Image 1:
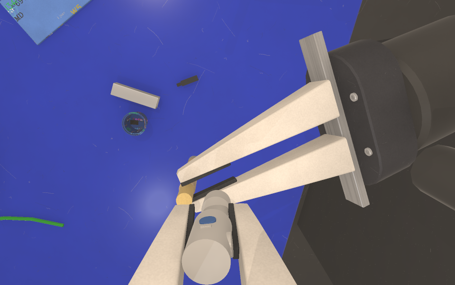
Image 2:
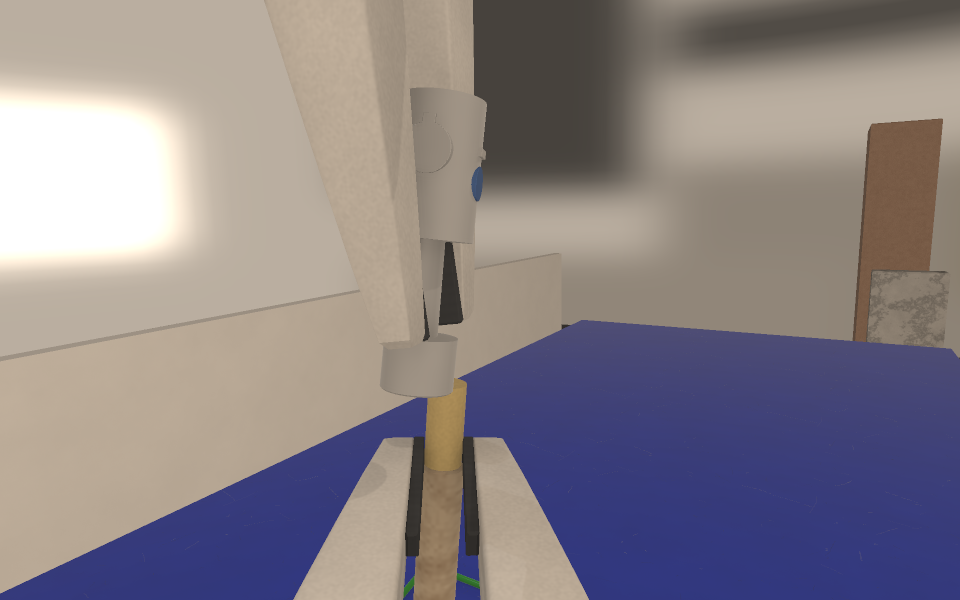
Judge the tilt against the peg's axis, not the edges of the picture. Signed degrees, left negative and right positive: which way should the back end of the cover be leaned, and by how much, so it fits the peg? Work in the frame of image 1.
+5°
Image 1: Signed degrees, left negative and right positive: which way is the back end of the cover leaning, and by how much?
-5°
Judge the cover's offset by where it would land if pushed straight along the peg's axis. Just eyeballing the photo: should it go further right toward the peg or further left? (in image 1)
It should go further left.
